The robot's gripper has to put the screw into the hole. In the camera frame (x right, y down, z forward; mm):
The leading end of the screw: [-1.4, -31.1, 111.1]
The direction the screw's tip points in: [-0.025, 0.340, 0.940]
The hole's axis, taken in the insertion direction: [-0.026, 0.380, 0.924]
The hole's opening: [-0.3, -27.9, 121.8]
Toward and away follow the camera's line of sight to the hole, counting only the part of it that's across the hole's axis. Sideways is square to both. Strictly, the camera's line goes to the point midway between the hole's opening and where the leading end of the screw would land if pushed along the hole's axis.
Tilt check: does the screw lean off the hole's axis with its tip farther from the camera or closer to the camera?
farther
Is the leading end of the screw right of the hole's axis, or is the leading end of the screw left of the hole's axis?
left
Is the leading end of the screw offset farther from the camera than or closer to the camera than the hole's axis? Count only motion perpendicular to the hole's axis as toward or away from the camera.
closer
